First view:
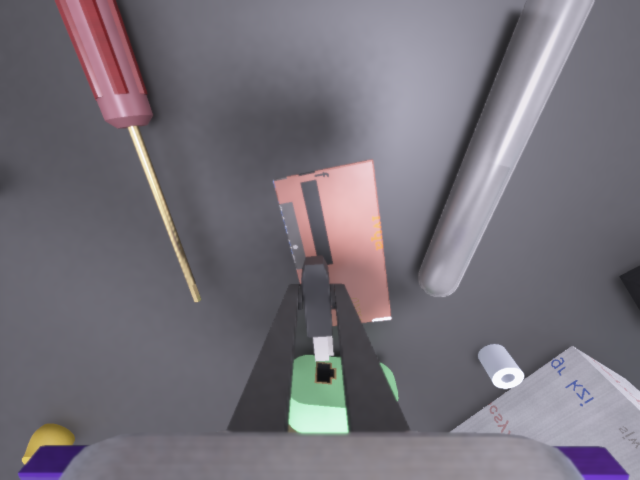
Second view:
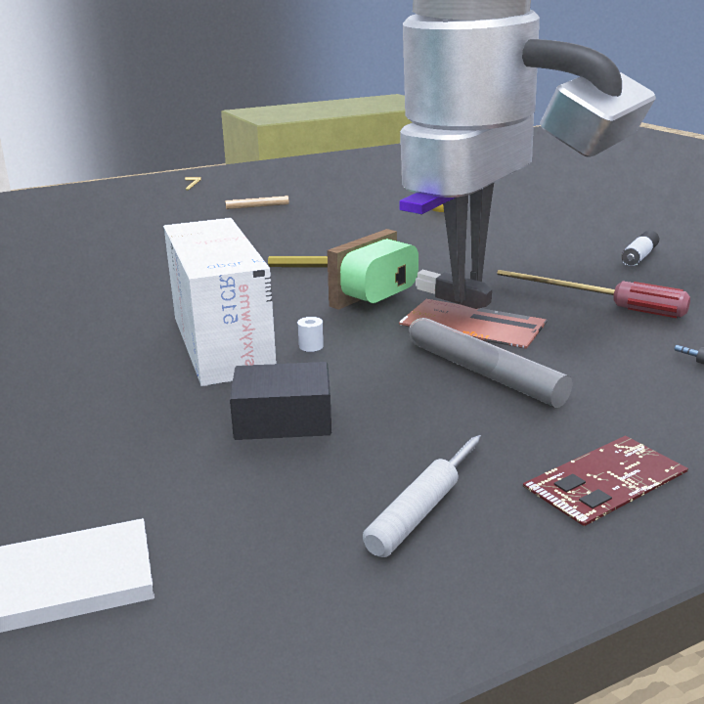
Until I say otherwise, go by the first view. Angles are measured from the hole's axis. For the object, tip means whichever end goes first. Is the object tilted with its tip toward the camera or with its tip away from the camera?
It's tilted 3° with its tip toward the camera.
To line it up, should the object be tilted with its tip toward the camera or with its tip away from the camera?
Tilt it 3° with its tip away from the camera.
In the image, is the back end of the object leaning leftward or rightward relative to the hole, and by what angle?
Leftward, 7°
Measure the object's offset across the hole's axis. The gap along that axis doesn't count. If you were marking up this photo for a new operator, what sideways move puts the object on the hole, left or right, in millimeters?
Right, 1.6 mm
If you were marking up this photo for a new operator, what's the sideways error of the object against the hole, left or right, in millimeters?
Left, 1.6 mm
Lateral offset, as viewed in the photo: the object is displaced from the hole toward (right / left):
Left
